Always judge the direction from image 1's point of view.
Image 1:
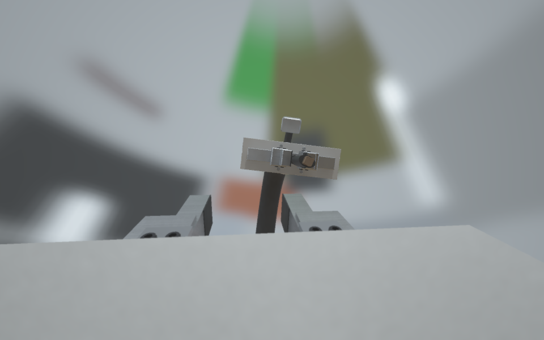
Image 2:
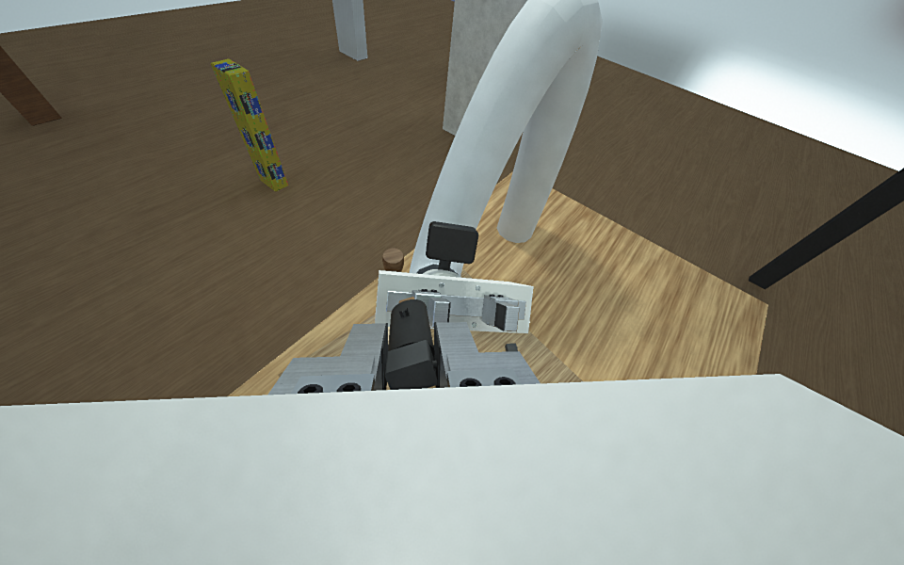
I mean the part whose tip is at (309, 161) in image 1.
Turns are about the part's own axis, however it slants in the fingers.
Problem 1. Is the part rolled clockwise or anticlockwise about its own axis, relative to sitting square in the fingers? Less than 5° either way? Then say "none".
Clockwise
